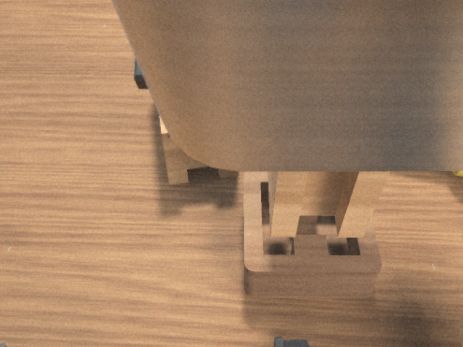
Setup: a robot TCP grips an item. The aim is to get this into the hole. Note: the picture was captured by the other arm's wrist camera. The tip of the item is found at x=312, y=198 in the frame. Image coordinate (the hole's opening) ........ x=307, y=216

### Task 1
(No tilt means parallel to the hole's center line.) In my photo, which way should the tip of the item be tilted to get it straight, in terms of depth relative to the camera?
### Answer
Toward the camera

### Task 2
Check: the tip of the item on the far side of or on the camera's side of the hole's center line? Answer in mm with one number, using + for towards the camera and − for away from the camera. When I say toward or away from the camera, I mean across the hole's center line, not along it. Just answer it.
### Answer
-1.2

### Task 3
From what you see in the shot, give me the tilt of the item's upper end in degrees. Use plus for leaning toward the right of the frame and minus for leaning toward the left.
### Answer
2°

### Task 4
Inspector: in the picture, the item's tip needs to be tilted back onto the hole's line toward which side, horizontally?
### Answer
Right

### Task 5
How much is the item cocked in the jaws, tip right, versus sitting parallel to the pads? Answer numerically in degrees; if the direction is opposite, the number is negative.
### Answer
-1
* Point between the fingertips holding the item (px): x=328, y=124
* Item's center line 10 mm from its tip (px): x=316, y=182
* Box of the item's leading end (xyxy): [267, 163, 361, 237]
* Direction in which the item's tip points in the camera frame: [0.02, 0.62, 0.79]
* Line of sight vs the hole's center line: 38°
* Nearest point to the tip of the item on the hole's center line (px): x=309, y=200
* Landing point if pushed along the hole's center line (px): x=310, y=214
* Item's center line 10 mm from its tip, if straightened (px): x=315, y=179
